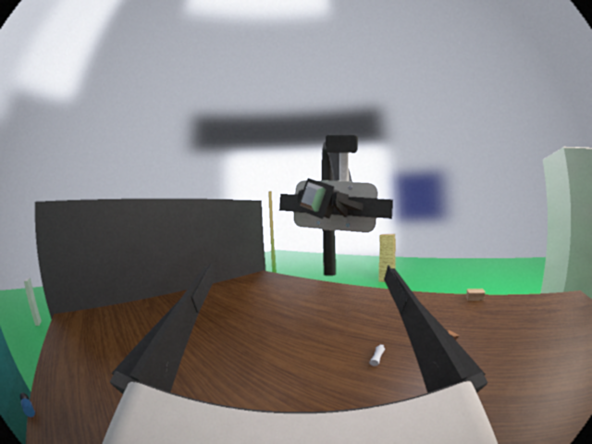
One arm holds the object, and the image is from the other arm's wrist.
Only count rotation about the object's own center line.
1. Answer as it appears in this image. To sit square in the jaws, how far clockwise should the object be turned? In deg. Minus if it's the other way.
-17
